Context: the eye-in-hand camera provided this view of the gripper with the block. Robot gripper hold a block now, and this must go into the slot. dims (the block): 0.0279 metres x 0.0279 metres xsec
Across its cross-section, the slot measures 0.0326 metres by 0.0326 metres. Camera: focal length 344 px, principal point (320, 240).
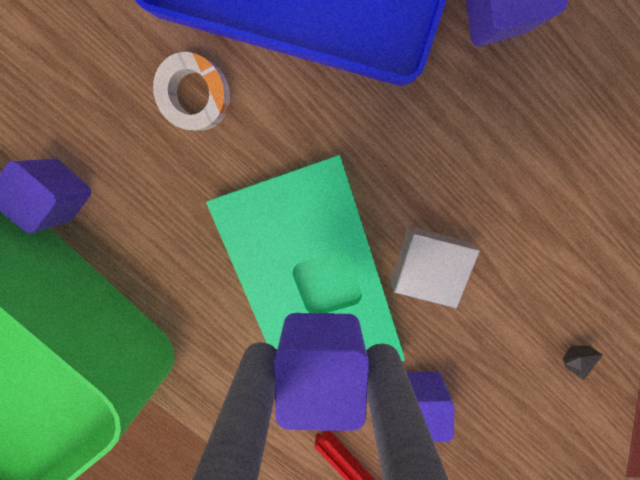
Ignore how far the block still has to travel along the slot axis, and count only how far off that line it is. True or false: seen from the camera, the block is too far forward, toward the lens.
True

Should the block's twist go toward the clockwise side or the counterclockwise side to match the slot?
counterclockwise

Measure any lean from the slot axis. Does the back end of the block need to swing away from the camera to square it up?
Yes

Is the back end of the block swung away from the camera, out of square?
No

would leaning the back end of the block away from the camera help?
yes

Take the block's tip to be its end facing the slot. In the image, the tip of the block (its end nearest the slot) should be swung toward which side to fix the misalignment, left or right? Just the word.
right

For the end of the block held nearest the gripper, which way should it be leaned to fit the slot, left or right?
left

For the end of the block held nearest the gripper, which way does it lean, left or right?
right
